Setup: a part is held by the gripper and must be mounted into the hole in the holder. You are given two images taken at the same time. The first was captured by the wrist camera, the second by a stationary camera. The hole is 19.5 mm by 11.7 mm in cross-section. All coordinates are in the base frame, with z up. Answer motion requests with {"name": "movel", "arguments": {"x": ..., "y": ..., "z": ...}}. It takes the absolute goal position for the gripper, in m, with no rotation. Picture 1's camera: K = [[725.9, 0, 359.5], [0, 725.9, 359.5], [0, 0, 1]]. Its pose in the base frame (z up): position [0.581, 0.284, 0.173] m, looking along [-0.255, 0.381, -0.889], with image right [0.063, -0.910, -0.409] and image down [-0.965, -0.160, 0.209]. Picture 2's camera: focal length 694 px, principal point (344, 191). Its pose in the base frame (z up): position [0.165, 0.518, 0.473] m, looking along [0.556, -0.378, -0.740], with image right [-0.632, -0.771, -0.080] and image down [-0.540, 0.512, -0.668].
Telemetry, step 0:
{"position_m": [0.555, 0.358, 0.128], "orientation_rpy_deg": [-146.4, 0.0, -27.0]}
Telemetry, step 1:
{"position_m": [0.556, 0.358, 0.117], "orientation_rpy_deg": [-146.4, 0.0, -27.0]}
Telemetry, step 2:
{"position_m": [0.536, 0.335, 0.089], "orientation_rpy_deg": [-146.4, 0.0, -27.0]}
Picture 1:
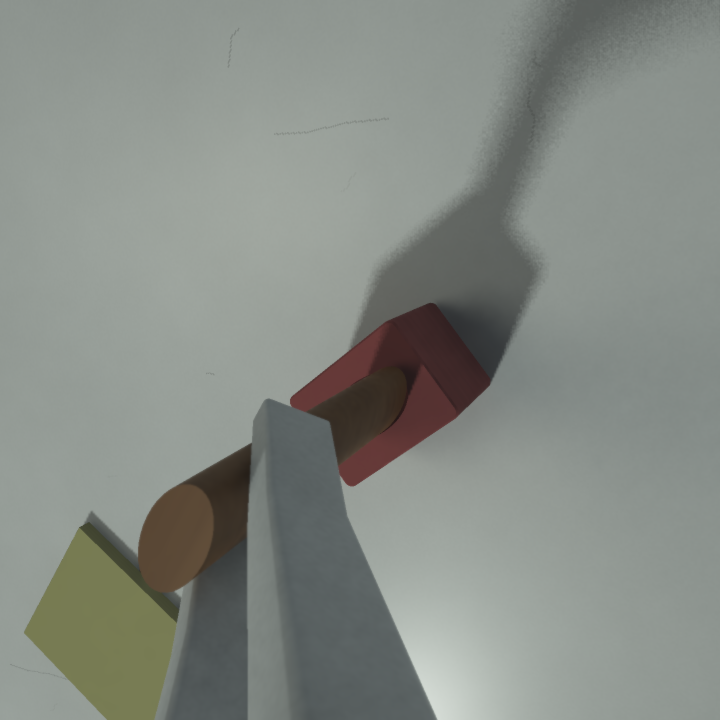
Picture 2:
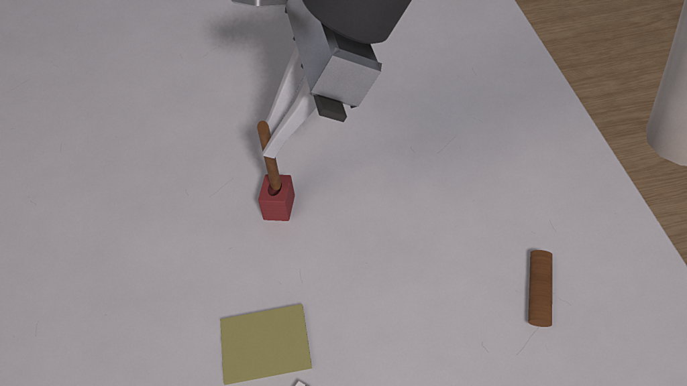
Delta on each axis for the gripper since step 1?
[-0.020, -0.023, -0.028]
